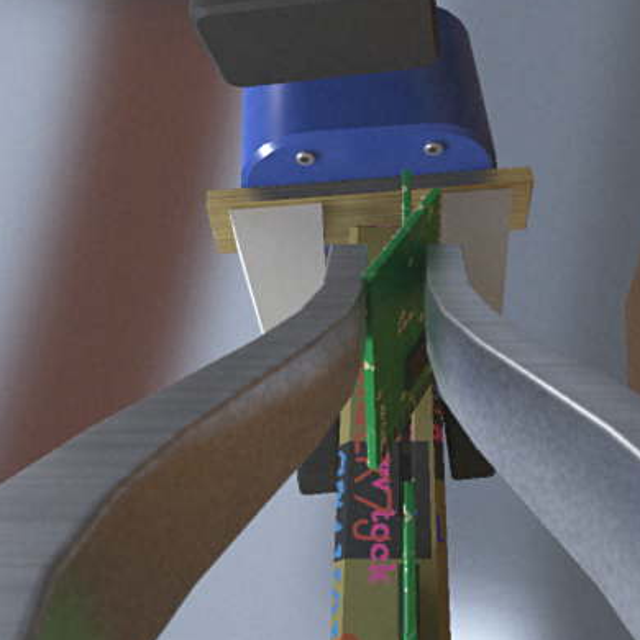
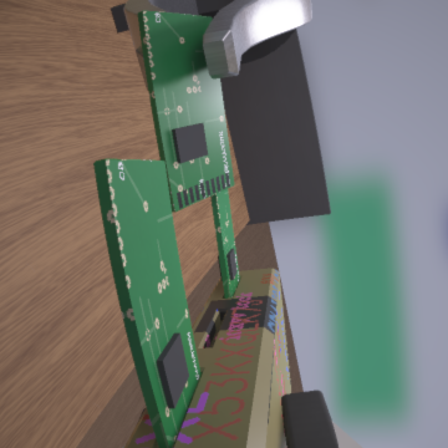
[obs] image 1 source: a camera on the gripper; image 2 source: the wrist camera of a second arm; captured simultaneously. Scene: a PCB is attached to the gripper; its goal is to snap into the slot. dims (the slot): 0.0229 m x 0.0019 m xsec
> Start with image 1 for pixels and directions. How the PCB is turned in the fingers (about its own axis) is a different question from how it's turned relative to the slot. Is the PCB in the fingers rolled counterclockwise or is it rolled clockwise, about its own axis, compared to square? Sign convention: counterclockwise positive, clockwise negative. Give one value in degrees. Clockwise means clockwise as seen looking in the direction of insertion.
-28

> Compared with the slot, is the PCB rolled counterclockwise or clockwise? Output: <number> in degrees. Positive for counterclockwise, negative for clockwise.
-28

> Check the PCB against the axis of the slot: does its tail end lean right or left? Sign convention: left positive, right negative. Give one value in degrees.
1

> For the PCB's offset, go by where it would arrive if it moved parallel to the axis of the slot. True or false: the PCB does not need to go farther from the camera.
False

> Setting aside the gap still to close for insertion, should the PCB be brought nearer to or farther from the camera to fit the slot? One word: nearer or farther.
farther

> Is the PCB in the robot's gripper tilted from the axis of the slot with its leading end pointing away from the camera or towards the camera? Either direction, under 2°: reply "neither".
towards

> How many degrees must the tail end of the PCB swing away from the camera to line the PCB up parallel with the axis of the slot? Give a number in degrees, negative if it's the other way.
-10
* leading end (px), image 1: [404, 419]
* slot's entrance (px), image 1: [406, 455]
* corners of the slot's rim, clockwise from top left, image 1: [401, 403], [410, 403], [412, 513], [402, 513]
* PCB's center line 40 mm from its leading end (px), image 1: [404, 249]
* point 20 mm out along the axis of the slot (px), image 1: [407, 407]
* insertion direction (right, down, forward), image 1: [0.00, 0.72, 0.69]
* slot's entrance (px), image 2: [215, 326]
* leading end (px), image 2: [205, 197]
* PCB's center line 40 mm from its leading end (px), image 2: [179, 29]
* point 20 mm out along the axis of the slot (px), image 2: [201, 242]
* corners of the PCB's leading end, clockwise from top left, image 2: [170, 212], [229, 185], [234, 185], [175, 212]
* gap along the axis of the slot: 29 mm
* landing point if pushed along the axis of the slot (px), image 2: [222, 315]
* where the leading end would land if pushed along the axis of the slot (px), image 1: [403, 490]

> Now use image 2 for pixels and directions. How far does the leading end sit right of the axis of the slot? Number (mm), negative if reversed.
2

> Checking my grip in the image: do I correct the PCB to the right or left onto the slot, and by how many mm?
Left, 2 mm
